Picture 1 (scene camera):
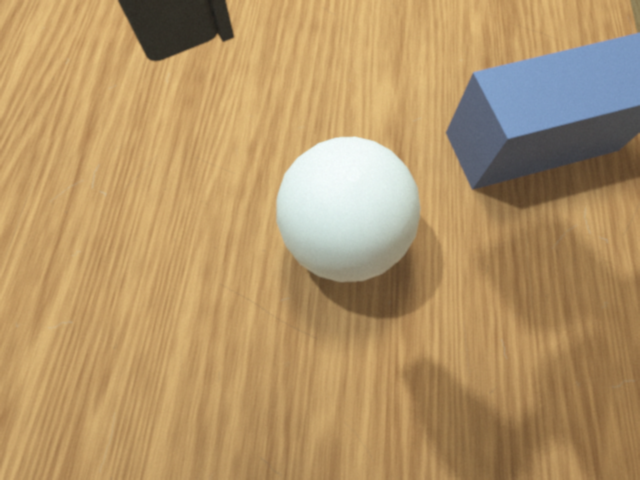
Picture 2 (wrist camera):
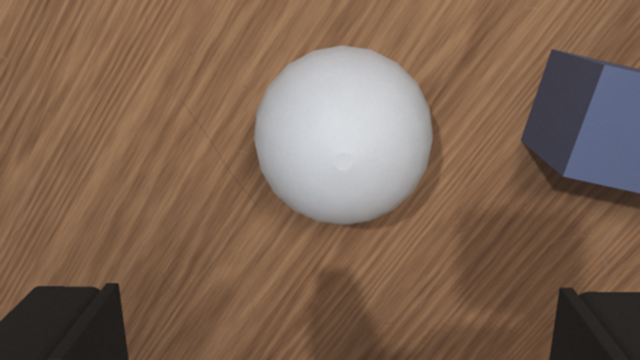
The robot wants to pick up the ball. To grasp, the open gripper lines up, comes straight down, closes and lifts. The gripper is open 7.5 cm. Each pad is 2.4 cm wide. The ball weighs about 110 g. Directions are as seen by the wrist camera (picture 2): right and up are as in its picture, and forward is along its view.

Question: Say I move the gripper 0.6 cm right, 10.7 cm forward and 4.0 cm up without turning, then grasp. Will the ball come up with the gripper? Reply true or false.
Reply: false
